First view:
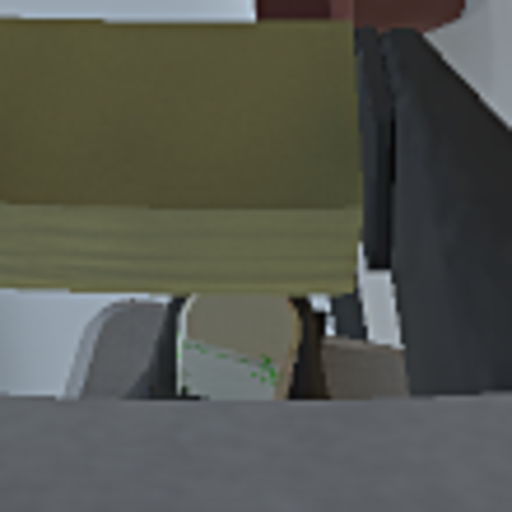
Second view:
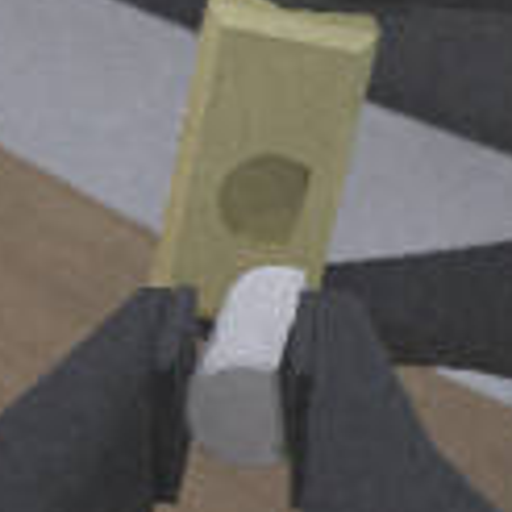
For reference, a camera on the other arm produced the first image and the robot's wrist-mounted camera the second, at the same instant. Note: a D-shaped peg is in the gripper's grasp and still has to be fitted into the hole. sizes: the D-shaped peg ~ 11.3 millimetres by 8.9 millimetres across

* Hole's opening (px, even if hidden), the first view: [160, 230]
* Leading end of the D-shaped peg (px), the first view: [239, 326]
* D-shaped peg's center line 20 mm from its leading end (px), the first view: [231, 390]
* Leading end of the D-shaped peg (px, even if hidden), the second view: [279, 314]
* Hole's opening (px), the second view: [271, 204]
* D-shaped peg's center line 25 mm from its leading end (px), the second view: [247, 410]
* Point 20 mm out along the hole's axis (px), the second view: [272, 273]
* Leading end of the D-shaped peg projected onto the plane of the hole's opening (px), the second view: [277, 262]
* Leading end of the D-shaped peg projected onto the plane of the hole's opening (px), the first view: [240, 251]

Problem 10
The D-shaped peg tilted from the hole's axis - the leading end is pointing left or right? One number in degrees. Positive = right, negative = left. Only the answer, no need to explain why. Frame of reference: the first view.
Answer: 2

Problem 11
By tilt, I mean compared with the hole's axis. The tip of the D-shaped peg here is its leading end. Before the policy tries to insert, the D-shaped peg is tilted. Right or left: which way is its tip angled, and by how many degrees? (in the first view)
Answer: Right, 2 degrees

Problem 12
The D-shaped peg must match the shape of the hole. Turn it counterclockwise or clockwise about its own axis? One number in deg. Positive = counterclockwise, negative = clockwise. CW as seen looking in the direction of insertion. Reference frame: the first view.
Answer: -17

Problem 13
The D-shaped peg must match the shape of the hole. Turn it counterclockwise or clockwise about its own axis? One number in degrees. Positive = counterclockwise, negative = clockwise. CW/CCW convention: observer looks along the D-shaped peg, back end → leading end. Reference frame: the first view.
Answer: -17

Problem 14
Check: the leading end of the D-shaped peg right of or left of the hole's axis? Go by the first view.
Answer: Right

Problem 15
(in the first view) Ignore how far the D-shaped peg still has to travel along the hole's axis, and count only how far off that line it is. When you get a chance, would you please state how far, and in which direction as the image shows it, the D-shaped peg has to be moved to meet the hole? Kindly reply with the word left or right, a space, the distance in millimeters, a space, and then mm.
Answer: left 7 mm

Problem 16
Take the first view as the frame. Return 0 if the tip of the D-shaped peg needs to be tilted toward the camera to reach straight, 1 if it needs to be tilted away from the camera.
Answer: 1

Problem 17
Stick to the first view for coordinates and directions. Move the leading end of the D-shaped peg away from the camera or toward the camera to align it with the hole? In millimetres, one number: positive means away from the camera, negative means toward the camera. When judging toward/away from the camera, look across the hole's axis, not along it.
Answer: 2

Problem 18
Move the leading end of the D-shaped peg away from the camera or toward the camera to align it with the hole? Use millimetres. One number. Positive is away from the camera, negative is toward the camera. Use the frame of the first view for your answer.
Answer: 2
